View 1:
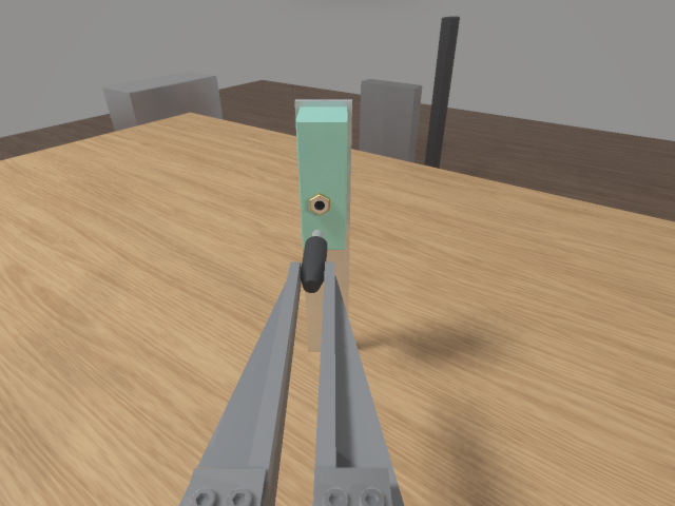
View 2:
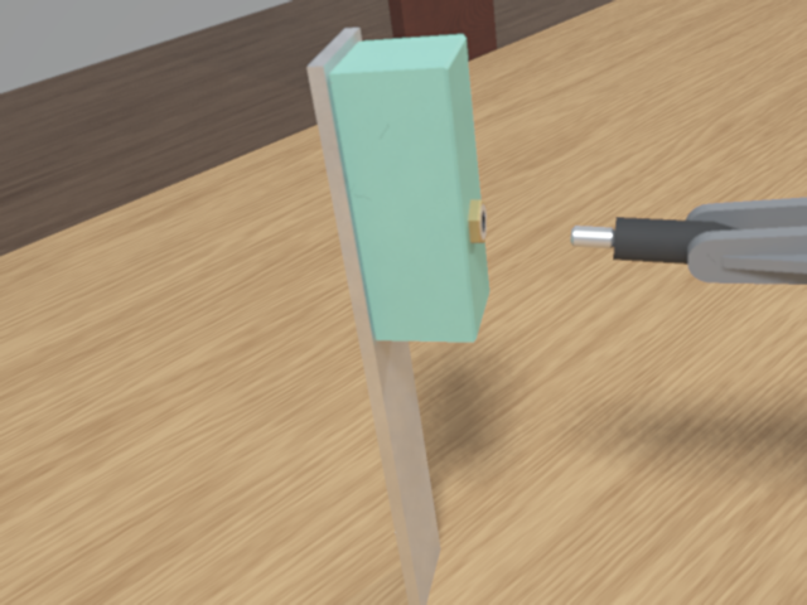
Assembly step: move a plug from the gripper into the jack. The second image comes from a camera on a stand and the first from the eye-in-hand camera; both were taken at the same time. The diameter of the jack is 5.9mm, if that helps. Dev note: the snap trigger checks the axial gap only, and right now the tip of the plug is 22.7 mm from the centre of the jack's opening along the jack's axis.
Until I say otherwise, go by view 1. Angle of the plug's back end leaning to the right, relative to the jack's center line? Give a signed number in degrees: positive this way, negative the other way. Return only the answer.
-1.0
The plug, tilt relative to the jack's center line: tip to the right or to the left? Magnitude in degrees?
right, 1.0°
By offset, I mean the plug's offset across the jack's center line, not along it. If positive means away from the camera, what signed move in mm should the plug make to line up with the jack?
-4.5 mm
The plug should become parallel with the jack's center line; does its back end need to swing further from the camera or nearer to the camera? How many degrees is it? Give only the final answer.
nearer, 3.5°
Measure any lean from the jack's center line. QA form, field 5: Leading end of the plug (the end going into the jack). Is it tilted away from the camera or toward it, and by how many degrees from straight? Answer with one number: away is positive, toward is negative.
-3.5°
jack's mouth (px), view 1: (319, 205)
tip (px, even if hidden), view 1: (317, 233)
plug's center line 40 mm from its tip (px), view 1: (311, 283)
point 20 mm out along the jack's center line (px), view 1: (317, 222)
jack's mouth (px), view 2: (483, 221)
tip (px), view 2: (571, 236)
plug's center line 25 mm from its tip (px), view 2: (671, 241)
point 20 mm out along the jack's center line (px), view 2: (560, 220)
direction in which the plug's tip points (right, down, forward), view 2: [-0.97, -0.07, 0.25]
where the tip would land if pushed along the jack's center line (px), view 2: (484, 236)
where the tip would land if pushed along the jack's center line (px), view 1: (319, 212)
